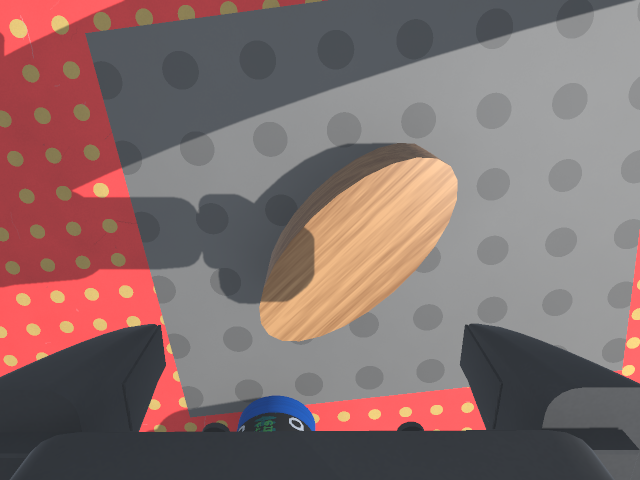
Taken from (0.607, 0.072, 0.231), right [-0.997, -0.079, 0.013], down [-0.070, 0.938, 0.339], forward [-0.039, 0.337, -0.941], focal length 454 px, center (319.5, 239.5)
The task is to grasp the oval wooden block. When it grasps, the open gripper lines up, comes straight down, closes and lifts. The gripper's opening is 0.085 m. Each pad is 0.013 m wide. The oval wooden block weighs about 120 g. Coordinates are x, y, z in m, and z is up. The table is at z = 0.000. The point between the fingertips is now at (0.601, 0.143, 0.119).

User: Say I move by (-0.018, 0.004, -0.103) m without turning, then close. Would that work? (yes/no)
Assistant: yes

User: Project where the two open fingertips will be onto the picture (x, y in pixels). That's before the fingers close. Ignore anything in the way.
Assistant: (264, 239) and (433, 239)
